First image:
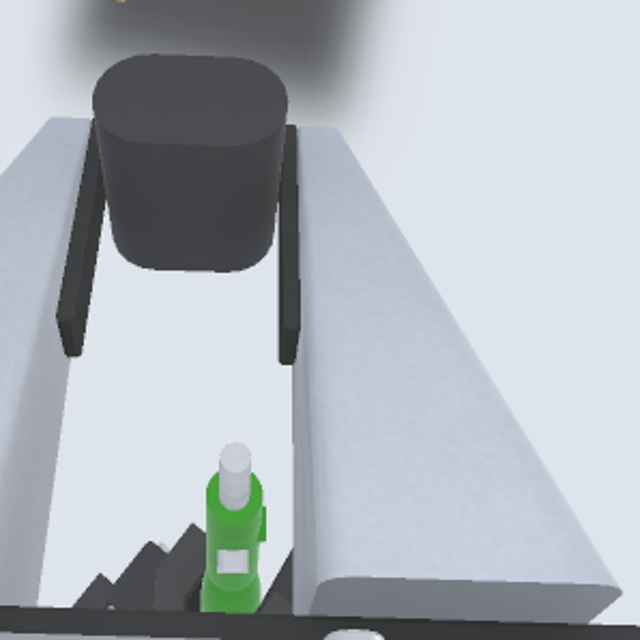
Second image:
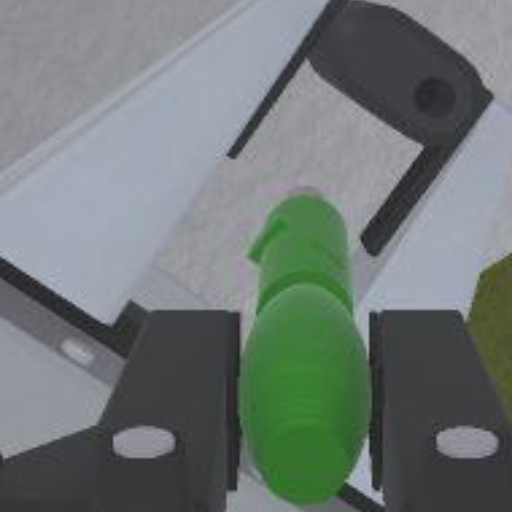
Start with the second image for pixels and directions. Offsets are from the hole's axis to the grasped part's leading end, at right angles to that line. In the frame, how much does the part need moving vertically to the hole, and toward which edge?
10.2 mm, toward the top edge
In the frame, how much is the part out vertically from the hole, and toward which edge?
10.2 mm, toward the bottom edge
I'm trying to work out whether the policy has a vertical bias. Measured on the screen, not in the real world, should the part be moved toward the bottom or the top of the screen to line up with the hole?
Top
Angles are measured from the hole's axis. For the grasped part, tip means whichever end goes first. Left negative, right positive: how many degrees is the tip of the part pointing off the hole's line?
6.3°
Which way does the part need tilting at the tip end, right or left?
Left
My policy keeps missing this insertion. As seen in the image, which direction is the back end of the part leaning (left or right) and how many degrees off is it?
Left, 6.3 degrees
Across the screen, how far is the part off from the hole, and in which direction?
22.9 mm to the left
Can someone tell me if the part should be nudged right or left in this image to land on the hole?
It should be nudged right.
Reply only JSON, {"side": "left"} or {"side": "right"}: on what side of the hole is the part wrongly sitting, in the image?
{"side": "left"}
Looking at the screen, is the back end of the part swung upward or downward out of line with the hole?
downward
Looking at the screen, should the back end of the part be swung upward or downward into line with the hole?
upward
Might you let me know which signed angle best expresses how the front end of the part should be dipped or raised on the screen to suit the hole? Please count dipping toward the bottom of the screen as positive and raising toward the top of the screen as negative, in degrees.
+7.8°
